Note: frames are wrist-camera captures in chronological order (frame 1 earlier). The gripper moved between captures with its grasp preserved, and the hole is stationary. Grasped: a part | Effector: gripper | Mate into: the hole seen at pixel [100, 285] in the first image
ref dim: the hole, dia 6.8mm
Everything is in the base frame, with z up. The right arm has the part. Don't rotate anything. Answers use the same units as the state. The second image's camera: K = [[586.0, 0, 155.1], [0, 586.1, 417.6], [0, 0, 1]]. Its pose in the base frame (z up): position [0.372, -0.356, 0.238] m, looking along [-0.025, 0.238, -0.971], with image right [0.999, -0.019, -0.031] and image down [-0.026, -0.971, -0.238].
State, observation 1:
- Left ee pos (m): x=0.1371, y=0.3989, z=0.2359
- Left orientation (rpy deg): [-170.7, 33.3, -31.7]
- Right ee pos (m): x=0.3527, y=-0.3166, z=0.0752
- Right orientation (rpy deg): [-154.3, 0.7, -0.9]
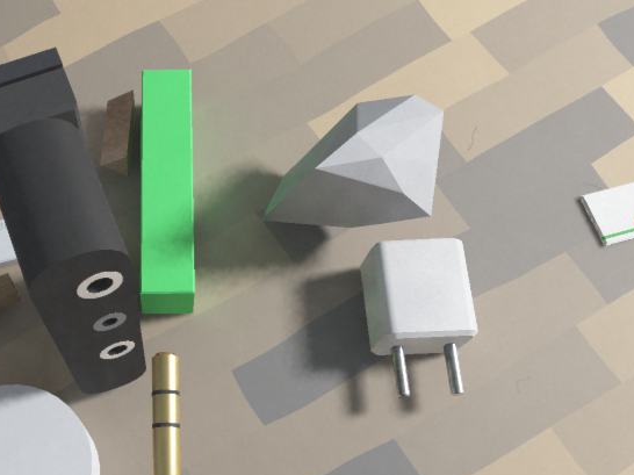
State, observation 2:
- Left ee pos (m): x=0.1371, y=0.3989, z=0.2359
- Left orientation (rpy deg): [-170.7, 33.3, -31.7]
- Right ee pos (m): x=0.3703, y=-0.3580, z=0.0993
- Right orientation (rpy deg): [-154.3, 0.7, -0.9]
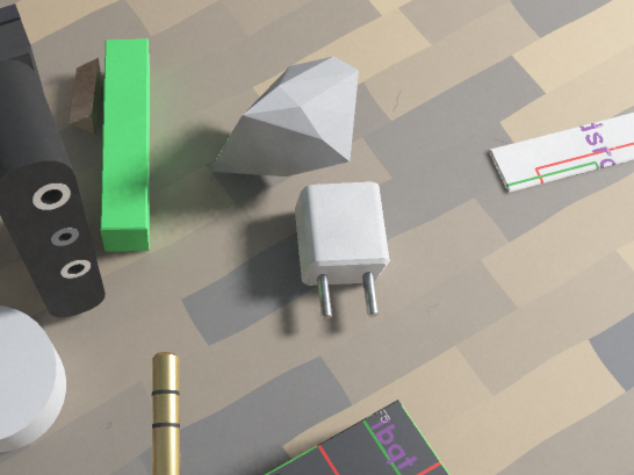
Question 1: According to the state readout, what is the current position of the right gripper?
x=0.3703, y=-0.3580, z=0.0993
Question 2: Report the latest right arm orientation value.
[-154.3, 0.7, -0.9]
